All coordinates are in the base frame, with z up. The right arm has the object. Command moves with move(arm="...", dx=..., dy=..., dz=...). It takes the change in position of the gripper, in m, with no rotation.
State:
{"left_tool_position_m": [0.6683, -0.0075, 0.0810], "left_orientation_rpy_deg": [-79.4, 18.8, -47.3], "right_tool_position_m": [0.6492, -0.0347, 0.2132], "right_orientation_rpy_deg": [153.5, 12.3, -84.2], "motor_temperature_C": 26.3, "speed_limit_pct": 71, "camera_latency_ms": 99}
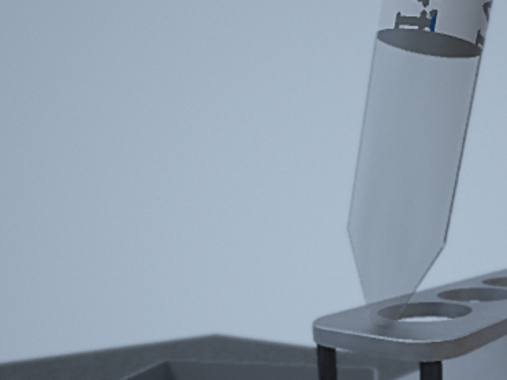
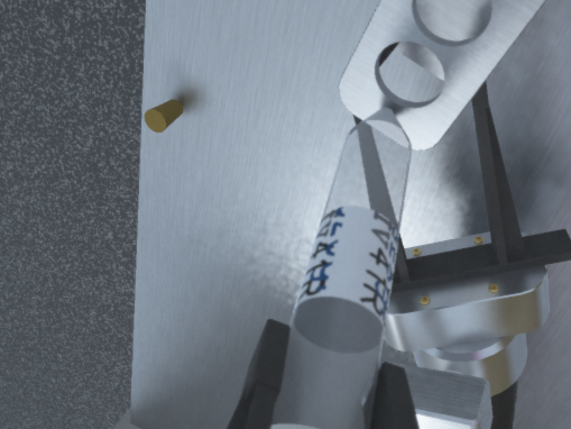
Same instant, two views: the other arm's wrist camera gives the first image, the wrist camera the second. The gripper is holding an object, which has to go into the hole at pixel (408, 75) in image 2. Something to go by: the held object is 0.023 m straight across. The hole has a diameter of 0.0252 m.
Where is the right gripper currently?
[0.6492, -0.0347, 0.2132]
